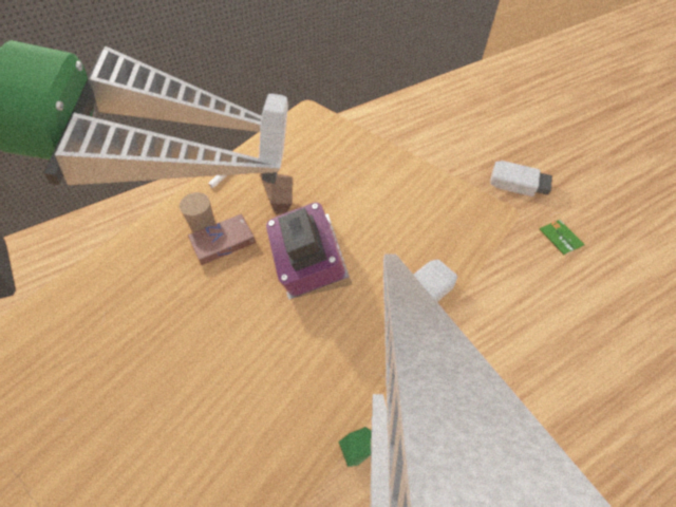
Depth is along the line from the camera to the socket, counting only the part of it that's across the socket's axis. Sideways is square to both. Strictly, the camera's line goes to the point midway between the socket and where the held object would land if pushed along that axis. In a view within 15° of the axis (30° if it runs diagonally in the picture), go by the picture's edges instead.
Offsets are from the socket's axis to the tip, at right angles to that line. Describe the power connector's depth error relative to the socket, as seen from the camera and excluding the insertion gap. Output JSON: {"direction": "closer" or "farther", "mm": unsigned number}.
{"direction": "farther", "mm": 21.8}
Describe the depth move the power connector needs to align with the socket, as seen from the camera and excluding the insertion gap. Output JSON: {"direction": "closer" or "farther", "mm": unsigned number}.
{"direction": "closer", "mm": 21.8}
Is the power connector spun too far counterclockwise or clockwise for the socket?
Clockwise
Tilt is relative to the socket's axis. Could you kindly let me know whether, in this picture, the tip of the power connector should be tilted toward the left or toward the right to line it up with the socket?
The tip should be tilted toward the right.
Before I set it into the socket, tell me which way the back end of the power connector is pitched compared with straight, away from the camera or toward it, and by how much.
Away from the camera by 2.5°
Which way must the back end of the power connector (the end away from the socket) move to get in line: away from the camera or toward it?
Toward it
